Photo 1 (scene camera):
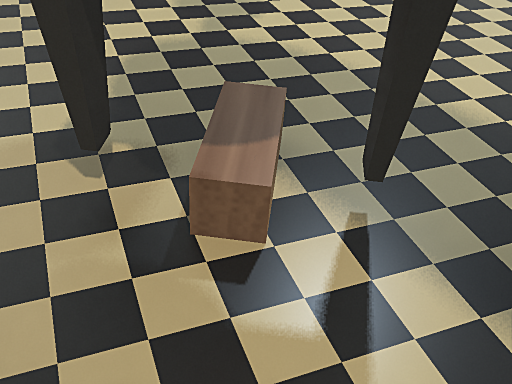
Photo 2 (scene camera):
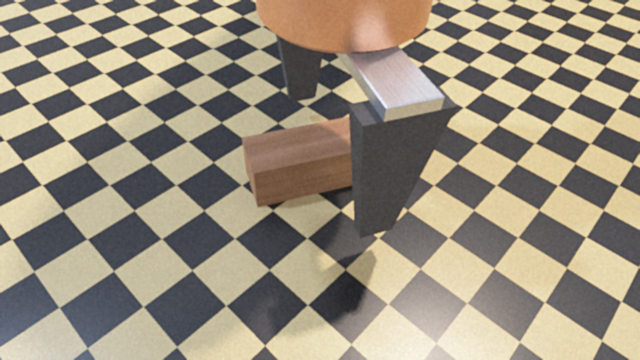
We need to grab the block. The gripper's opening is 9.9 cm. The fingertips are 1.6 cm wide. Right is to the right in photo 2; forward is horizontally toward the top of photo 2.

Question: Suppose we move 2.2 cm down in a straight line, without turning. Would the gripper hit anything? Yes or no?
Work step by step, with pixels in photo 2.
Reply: Path of the gripper's tip: (332, 154) to (330, 182)
Height above the table: 1.6 cm to -0.6 cm
After 1.8 cm, a finger hits the table at (358, 257).
Answer: Yes
